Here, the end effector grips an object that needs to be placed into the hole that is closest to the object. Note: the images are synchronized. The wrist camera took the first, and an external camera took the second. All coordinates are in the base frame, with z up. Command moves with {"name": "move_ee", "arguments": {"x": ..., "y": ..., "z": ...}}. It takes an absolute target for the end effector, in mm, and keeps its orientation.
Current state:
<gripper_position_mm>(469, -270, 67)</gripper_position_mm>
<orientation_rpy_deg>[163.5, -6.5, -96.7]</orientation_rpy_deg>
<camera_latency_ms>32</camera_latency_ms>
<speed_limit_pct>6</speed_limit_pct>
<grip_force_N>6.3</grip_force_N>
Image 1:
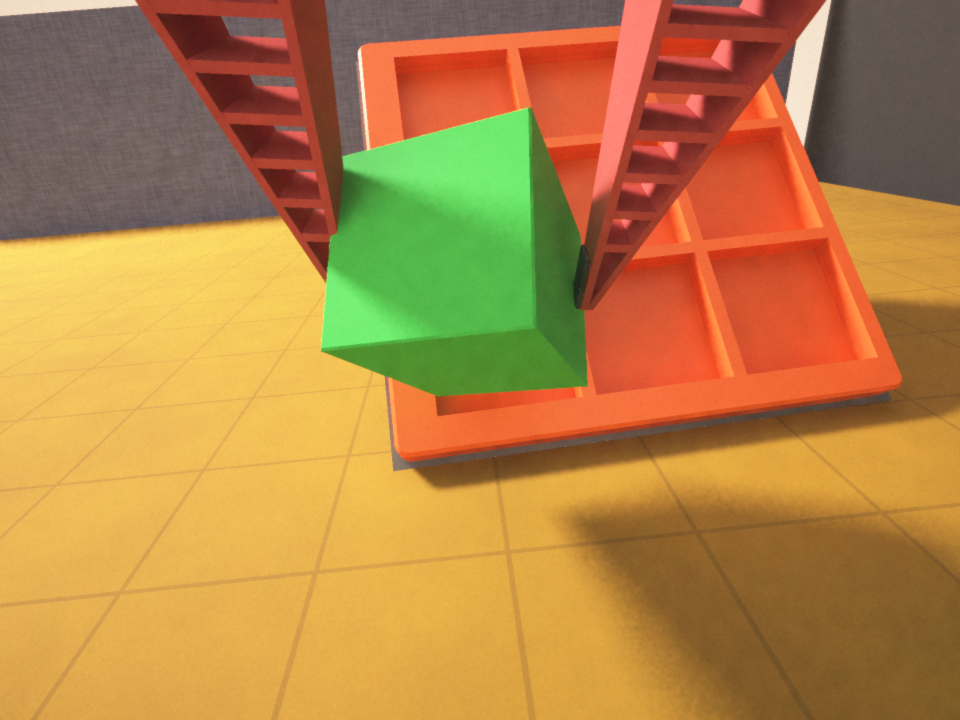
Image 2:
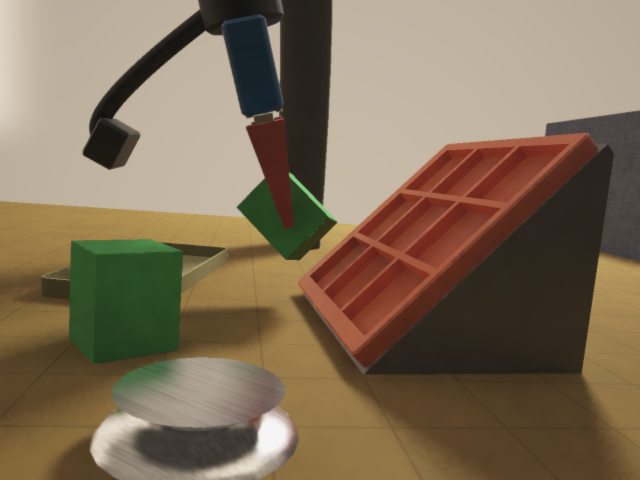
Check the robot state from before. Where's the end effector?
(469, -270, 67)
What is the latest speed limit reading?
6%
